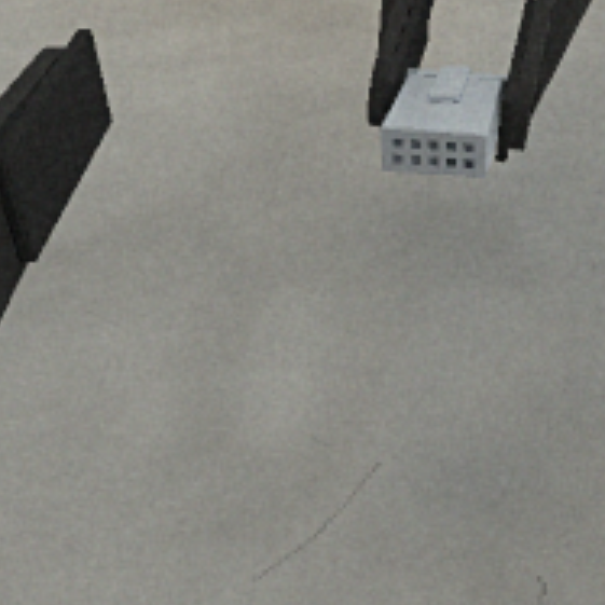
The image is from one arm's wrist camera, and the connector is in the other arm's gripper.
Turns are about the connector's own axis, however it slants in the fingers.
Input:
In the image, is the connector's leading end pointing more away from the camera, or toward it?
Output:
toward

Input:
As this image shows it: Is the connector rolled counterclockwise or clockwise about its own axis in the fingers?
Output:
counterclockwise

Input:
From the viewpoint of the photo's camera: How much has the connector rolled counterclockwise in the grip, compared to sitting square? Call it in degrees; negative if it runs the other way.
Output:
6.7

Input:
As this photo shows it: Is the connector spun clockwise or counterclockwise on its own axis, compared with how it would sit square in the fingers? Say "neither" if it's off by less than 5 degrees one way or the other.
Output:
counterclockwise
